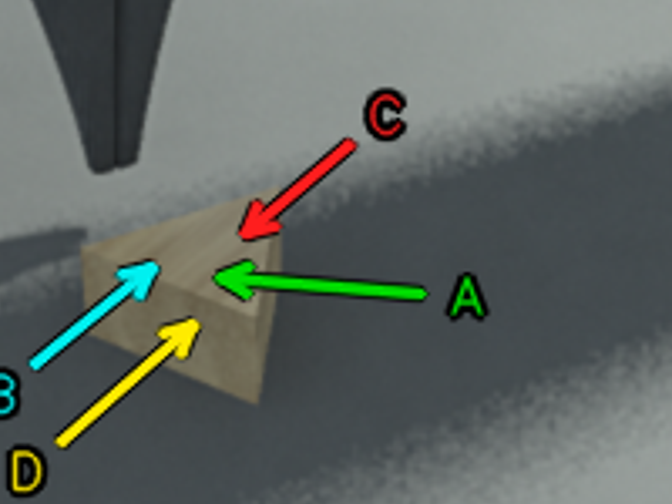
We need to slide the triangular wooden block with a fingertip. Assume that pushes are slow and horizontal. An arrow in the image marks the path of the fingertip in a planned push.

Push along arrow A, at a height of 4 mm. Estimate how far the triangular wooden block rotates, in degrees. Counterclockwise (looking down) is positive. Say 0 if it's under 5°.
43

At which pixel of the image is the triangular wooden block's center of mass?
(207, 290)

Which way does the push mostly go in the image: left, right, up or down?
left

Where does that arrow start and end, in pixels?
From (421, 294) to (221, 277)
